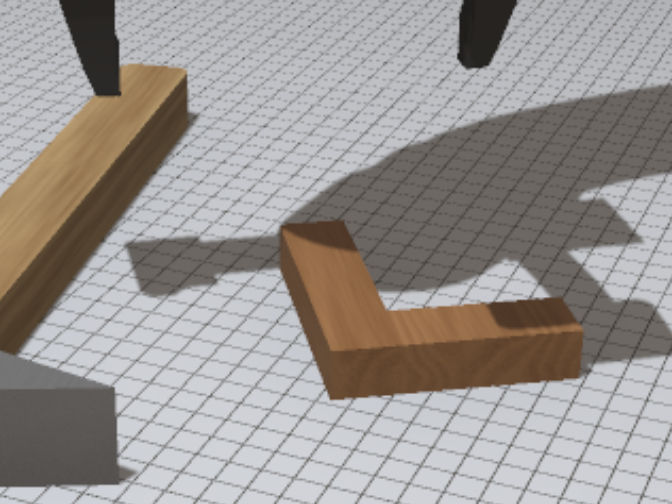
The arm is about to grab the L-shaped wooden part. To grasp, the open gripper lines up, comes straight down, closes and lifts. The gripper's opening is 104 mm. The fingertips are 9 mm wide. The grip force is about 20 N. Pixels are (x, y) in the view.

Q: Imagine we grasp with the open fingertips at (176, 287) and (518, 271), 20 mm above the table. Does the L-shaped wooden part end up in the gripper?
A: No
